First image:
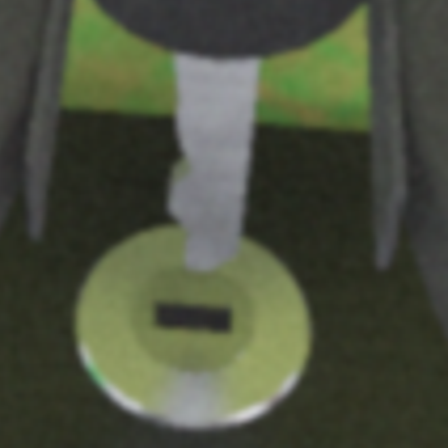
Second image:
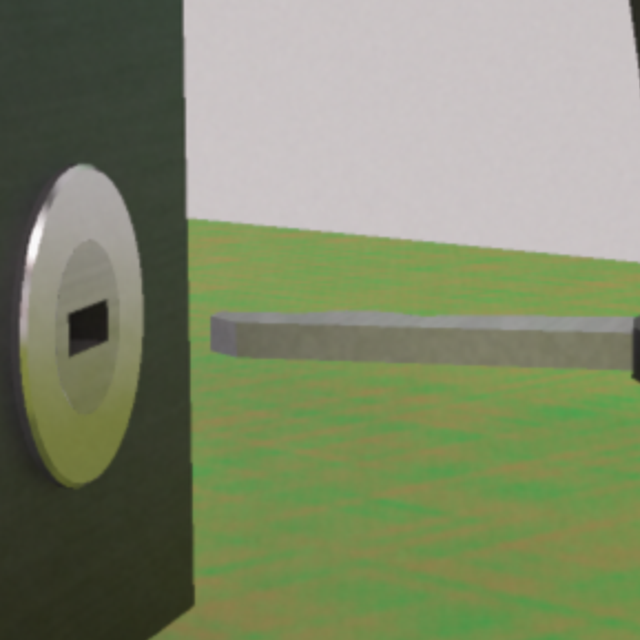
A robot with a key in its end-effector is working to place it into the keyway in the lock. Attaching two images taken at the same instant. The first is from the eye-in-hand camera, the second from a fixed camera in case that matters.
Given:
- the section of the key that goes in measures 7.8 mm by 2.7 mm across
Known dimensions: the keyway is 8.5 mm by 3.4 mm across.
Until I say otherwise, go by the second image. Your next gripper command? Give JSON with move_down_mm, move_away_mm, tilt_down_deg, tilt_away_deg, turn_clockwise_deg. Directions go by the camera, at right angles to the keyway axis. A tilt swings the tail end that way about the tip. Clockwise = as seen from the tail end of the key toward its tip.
{"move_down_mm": 0.0, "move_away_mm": 0.0, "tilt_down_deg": 0, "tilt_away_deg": 0, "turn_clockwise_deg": 0}
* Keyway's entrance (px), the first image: [193, 317]
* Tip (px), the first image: [198, 258]
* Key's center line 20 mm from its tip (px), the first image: [209, 132]
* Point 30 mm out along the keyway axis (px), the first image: [208, 136]
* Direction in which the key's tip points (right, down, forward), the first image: [-0.01, 0.76, 0.65]
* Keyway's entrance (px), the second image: [88, 327]
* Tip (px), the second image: [215, 331]
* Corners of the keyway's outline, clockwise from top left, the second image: [67, 313], [107, 298], [108, 340], [68, 357]
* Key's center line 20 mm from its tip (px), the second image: [470, 338]
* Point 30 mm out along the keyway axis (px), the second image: [462, 338]
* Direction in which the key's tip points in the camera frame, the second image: [-0.92, -0.06, 0.39]
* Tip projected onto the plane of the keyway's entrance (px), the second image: [88, 327]
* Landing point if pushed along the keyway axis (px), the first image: [193, 317]
